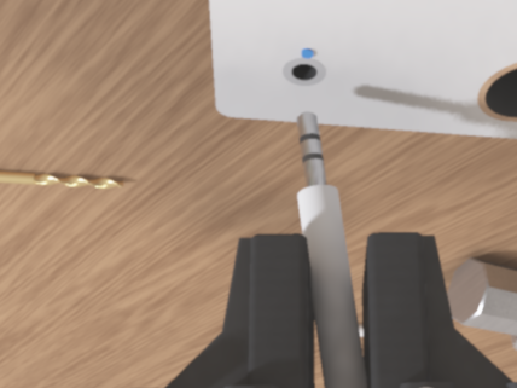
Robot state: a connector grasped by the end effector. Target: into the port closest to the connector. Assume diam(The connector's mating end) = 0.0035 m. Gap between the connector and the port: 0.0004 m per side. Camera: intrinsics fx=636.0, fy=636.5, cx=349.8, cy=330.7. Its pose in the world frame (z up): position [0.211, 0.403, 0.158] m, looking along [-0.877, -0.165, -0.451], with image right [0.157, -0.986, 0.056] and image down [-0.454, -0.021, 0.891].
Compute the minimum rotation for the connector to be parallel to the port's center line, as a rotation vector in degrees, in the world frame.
[-8, 2, -2]
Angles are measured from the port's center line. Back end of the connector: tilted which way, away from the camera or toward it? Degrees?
Away from the camera, 3°
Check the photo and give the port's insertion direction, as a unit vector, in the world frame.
[0.22, 0.00, -0.98]
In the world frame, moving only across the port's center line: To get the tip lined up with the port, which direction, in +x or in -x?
+x
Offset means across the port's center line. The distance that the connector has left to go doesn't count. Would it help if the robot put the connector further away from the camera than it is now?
No
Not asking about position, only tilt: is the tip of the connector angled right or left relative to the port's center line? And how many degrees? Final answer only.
7 deg left
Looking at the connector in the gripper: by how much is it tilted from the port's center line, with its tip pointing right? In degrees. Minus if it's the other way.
-7
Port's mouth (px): [304, 72]
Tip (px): [306, 115]
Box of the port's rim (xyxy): [291, 63, 317, 80]
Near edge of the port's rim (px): [304, 63]
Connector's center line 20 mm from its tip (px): [322, 228]
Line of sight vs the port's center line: 53 deg
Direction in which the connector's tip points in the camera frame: [-0.15, -0.97, 0.18]
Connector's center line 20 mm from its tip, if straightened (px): [306, 226]
